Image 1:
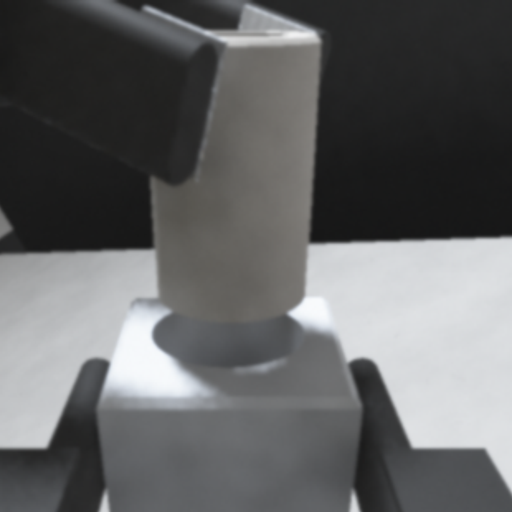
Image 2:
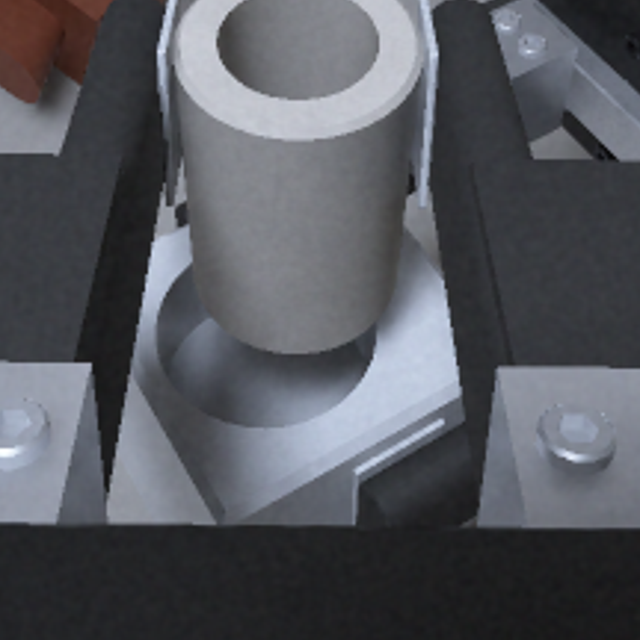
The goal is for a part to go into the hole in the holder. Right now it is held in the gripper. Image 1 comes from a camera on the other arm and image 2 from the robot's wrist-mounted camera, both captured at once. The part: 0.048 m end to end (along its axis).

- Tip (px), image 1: (231, 292)
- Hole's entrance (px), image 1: (228, 331)
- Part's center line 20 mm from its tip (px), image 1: (231, 195)
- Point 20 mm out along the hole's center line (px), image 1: (227, 245)
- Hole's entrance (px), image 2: (266, 326)
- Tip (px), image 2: (295, 265)
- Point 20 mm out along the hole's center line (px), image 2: (264, 251)
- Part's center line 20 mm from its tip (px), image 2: (296, 181)
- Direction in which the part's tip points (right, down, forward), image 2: [-0.01, 0.68, 0.73]
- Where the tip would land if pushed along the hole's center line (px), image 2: (295, 307)
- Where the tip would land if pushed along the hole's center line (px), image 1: (231, 342)

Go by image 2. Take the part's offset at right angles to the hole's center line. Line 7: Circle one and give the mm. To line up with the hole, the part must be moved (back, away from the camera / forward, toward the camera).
Forward, toward the camera, 3 mm

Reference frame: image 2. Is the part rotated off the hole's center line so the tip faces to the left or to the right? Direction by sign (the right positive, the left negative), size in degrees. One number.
0
